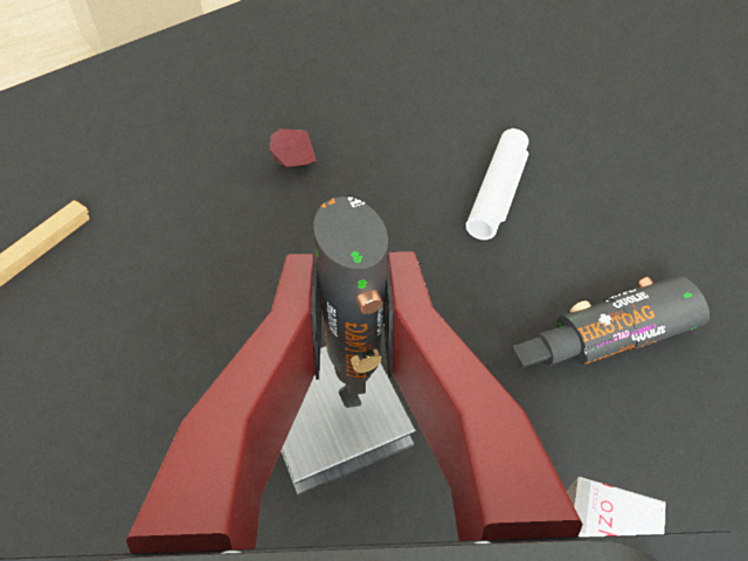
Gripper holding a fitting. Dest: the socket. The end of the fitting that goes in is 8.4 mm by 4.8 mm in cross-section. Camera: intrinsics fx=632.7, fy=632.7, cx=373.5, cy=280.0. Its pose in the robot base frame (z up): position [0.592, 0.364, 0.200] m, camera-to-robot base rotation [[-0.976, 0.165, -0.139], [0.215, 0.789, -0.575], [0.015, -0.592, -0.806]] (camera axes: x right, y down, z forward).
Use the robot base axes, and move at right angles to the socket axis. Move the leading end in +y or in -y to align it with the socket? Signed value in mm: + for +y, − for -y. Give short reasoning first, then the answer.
Move right ≈ -1.6 mm, along [-0.99, 0.17, 0.00]
Move away from the camera ≈ 1.2 mm, along [-0.17, -0.99, 0.00]
y: -1.6 × 0.17 + 1.2 × -0.99 = -1.5 mm
Answer: -1.5
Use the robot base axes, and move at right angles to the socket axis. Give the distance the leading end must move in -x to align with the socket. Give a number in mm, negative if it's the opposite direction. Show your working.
Move right ≈ -1.6 mm, along [-0.99, 0.17, 0.00]
Move away from the camera ≈ 1.2 mm, along [-0.17, -0.99, 0.00]
x: -1.6 × -0.99 + 1.2 × -0.17 = 1.4 mm
Answer: -1.4
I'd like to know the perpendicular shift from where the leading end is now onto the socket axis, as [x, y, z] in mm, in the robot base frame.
[1.4, -1.5, 0.0]
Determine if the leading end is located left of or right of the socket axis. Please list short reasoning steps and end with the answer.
Leading end at [354, 384], socket at [349, 396]
Gap along the axis ≈ 10.2 mm
Pushed straight in, it lands at [354, 399]
Its miss has a component of 5.0 px right
Scale that way ≈ 3.11 px/mm
Offset = 5.0 / 3.11 = 1.6 mm
Answer: Right
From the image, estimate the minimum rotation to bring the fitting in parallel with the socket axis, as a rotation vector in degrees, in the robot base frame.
[0, 0, 0]
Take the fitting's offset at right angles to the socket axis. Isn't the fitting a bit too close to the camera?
Yes
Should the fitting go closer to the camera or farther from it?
Farther
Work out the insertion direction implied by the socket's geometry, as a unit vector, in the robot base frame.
[0.00, 0.00, -1.00]
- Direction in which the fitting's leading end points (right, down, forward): [-0.01, 0.59, 0.81]
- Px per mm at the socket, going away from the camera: 2.8
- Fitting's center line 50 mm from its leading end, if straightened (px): [351, 291]
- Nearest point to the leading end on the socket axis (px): [348, 381]
